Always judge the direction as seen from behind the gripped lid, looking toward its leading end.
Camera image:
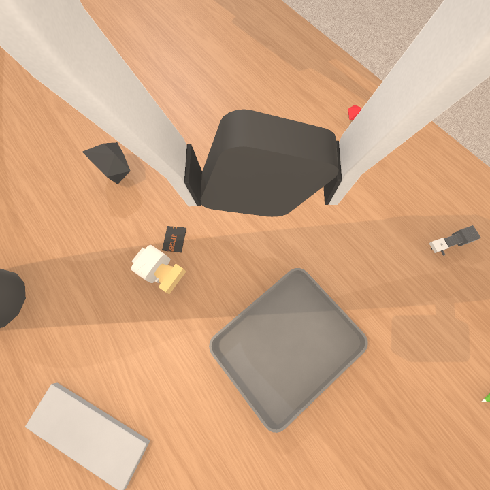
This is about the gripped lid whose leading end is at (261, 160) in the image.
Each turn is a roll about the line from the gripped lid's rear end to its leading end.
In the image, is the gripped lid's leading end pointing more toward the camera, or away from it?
Away

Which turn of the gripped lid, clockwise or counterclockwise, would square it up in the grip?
Counterclockwise
